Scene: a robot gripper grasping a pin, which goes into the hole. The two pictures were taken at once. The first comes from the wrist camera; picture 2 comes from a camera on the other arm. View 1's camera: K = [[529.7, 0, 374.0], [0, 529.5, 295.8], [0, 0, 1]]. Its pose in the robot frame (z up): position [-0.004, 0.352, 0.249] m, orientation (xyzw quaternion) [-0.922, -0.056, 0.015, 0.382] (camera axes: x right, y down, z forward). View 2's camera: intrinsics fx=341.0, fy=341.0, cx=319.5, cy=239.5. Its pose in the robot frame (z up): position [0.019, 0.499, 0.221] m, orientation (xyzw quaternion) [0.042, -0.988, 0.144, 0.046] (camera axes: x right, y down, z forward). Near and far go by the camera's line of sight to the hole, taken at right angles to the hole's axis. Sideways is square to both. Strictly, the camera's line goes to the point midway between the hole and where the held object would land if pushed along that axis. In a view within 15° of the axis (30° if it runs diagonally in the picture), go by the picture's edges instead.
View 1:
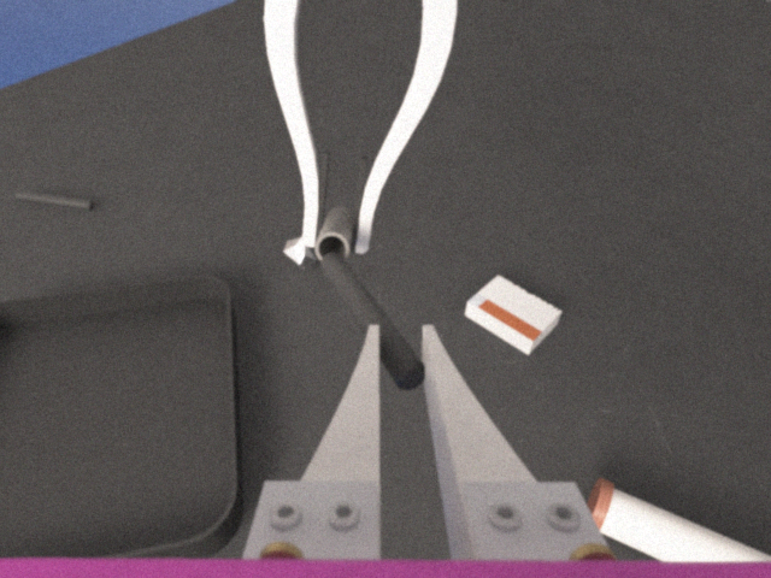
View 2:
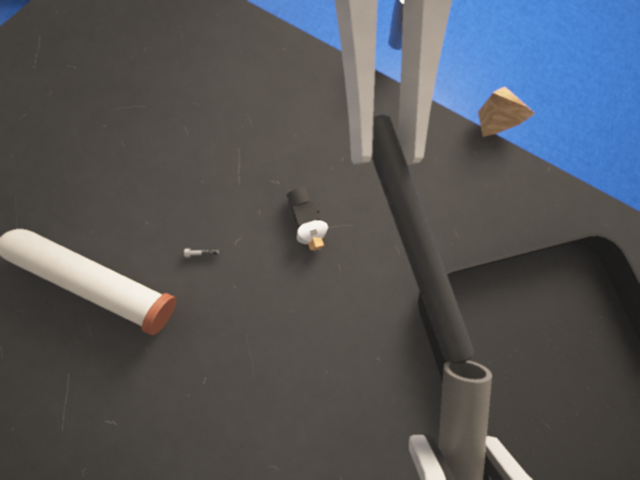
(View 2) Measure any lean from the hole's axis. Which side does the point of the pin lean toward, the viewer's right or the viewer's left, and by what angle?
The viewer's right, 21.3°

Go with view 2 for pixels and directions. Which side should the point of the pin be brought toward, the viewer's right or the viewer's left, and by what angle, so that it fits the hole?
The viewer's left, 21.3°

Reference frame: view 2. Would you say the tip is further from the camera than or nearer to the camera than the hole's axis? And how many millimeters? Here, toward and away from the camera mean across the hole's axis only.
Further, 4.2 mm

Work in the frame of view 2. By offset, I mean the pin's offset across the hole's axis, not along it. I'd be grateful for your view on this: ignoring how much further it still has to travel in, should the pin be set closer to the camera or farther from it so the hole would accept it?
closer
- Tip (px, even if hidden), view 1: (331, 262)
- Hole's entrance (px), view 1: (332, 248)
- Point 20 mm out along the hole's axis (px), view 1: (327, 264)
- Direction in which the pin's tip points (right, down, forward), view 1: [-0.34, -0.45, 0.83]
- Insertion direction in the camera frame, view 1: [0.01, -0.35, 0.94]
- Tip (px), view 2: (460, 358)
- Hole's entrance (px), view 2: (467, 370)
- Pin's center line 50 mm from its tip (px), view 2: (404, 204)
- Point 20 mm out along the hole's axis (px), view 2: (472, 304)
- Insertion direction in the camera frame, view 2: [-0.01, 0.99, 0.14]
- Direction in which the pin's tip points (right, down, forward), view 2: [0.35, 0.94, 0.05]
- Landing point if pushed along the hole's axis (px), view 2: (459, 362)
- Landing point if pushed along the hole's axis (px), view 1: (331, 261)
